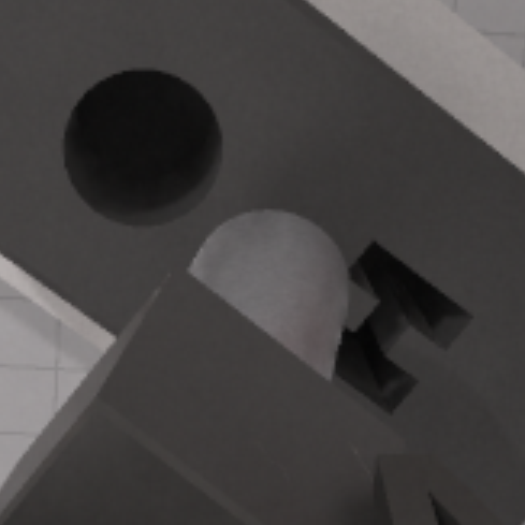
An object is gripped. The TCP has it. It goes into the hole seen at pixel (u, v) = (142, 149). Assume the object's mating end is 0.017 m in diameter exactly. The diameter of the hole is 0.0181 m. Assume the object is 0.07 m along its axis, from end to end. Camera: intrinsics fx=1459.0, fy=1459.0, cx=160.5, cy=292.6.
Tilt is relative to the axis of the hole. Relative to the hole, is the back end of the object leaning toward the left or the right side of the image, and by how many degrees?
Toward the left side, 11 degrees
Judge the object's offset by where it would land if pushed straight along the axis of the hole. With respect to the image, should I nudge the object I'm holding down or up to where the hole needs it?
up
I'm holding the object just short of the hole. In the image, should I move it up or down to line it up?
up
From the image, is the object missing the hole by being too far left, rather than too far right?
No
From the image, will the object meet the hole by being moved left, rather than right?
Yes
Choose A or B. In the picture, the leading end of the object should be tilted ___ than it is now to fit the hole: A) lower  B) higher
A
